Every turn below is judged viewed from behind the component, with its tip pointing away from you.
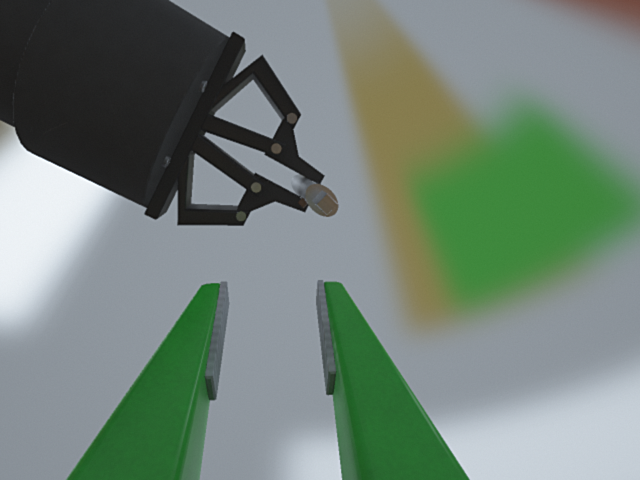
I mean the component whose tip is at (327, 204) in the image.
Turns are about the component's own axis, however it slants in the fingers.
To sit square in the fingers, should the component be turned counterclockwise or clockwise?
Clockwise
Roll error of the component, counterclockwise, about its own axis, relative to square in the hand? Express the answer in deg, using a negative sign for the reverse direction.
16
